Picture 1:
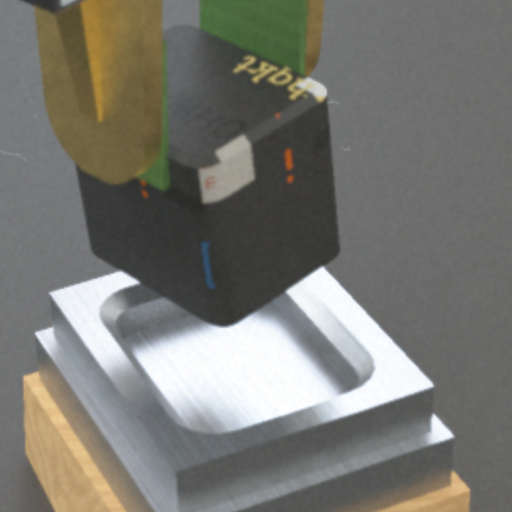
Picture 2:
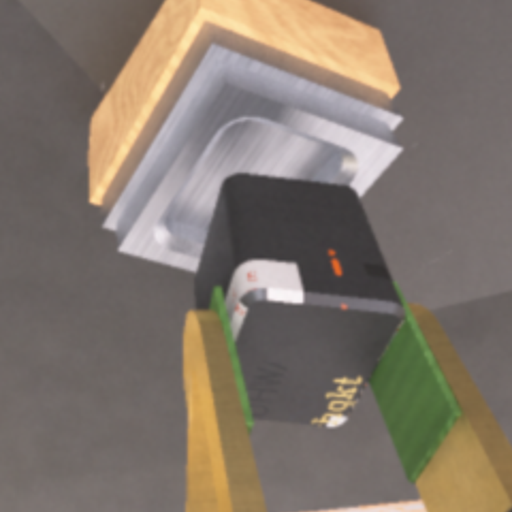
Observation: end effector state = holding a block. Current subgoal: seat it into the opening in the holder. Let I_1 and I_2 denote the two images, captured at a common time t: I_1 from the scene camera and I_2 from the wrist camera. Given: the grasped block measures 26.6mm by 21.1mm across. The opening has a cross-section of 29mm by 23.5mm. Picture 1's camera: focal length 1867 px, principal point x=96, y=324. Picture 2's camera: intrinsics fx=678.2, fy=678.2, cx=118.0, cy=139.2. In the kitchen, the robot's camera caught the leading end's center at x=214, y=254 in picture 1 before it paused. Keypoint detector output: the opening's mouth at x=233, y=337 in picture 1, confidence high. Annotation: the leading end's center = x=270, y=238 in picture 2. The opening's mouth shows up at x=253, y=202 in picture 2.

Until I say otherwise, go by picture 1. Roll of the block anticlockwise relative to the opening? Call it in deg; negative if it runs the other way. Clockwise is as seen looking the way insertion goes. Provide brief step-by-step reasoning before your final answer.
Across its leading end, its midline runs from x=156, y=291 to x=269, y=218
Matched to the opening, that would run from x=144, y=280 to x=282, y=228
So it's rolled about 17° anticlockwise
Answer: 17
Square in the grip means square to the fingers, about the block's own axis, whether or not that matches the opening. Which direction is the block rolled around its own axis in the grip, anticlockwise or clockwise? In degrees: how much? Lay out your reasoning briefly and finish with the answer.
Across its leading end, its midline runs from x=156, y=291 to x=269, y=218
Square in the fingers, that would run from x=161, y=293 to x=264, y=216
So it's rolled about 5° clockwise
Answer: Clockwise, 5°
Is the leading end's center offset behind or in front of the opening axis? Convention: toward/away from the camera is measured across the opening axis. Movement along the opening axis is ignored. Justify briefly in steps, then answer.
Picture 1: leading end at x=214, y=254, opening at x=233, y=337
Picture 2: leading end at x=270, y=238, opening at x=253, y=202
Let g be the gap along the axis, d the offset away from picture 1's camera, and s the offset to the right in picture 1
s ≈ -2.1 mm
In picture 1 it looks 10.3 mm out along the axis: 0.8 g + 0.61 d = 10.3
In picture 2 it looks 0.9 mm across the axis (right is positive): 0.93 d + 0.37 s = 0.9
Solving: g = 11.5 mm, d = 1.8 mm
Answer: Behind
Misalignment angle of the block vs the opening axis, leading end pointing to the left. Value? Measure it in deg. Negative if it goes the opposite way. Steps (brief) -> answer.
Leading end at x=214, y=254
20 mm back along its center line: x=195, y=118
If it were straight, that would be at x=209, y=114
The difference has a component of 14.0 px to the left
At about 8.48 px/mm, that's 14.0 / 8.48 = 1.7 mm
Its back end leans asin(1.7 / 20) = 5° that way, so its leading end points to the right
Answer: -5
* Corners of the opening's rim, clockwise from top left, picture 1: x=104, y=303, x=264, y=254, x=371, y=373, x=198, y=430
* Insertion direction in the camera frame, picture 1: [0.06, 0.80, 0.60]
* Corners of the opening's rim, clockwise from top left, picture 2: x=238, y=120, x=356, y=162, x=266, y=269, x=157, y=238
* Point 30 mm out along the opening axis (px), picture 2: x=297, y=346
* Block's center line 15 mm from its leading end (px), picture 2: x=286, y=312
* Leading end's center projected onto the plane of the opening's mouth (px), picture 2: x=255, y=190
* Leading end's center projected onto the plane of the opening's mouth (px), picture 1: x=216, y=329
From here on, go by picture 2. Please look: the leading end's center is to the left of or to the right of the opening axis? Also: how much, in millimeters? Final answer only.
Right, 0.9 mm
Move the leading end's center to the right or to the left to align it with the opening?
Left
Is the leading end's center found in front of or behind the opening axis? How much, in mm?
In front, 2.6 mm
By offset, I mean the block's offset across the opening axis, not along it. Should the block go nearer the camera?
No
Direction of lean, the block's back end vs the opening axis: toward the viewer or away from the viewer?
Toward
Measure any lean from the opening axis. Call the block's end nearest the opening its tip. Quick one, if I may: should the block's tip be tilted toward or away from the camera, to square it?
Toward
